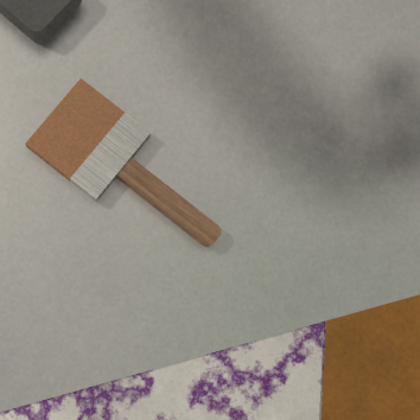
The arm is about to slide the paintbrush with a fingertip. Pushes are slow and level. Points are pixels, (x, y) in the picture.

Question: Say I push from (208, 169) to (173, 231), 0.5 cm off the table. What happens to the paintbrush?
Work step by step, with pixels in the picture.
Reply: In the picture, it goes mostly down.
The center of mass is at (113, 159).
The push's line passes right of the center of mass.
Pushing down, right of the center of mass, turns it clockwise.
Answer: It slides, and turns clockwise by about 20° (seen from above).
